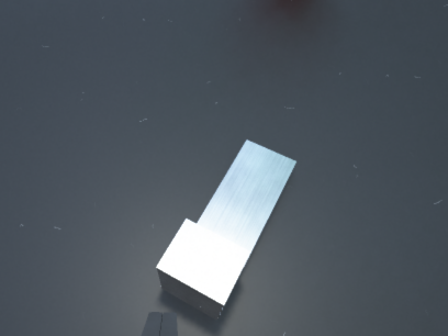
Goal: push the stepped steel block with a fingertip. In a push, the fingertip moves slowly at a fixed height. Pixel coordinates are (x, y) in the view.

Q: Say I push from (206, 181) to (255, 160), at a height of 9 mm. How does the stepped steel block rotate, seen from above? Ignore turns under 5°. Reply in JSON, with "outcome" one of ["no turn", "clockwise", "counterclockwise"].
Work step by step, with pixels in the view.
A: In the view, it goes mostly right.
The center of mass is at (220, 241). Projected to the push's height, it's at (219, 246).
The push's line passes above the center of mass.
Pushing right, above the center of mass, turns it clockwise.
Answer: {"outcome": "clockwise"}
